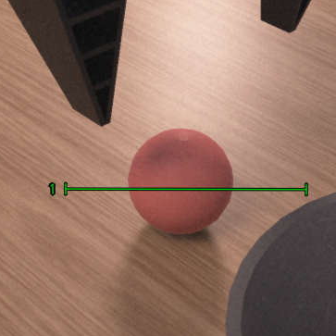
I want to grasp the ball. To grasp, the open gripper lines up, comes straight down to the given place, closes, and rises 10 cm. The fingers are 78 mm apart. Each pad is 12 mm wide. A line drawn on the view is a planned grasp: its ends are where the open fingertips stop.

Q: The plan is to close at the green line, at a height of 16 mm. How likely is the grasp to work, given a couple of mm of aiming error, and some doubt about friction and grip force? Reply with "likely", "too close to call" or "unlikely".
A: likely
